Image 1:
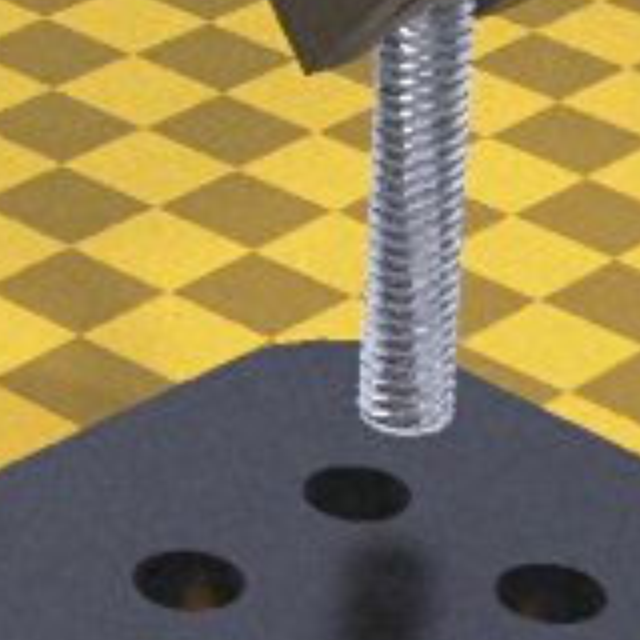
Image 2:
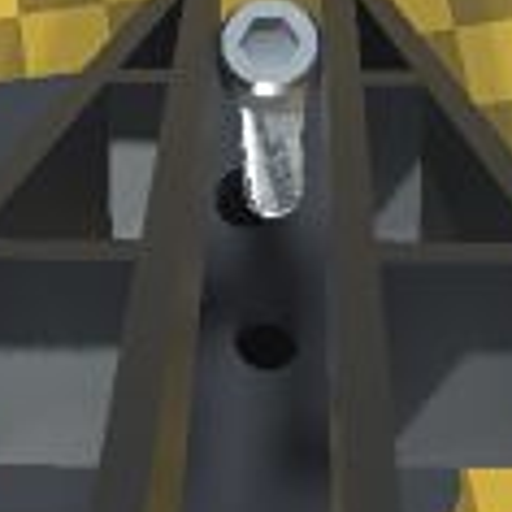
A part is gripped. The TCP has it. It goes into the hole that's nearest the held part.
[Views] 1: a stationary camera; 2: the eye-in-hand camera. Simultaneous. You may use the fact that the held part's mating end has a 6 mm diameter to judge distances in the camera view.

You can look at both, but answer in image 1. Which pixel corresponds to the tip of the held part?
(405, 415)

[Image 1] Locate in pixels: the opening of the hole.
(356, 493)

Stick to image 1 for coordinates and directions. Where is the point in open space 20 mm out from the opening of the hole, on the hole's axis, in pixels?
(383, 207)

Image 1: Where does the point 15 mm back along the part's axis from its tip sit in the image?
(415, 202)

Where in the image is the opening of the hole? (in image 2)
(246, 197)

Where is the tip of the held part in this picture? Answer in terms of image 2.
(272, 190)

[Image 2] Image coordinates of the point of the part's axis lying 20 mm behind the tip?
(271, 119)

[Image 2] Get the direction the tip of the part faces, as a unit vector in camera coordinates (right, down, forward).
[-0.01, 0.40, 0.91]

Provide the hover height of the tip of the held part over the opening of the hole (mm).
5

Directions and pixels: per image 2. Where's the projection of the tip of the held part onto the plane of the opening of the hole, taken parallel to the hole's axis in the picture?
(270, 207)

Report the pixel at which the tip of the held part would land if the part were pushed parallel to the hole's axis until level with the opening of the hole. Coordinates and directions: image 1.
(398, 488)

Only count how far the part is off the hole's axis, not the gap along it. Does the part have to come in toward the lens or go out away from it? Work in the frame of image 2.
out

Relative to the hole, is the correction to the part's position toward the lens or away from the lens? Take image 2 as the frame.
Away from the lens

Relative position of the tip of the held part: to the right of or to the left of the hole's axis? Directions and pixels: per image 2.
Right

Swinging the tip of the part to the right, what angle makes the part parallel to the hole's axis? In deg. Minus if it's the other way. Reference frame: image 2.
-3
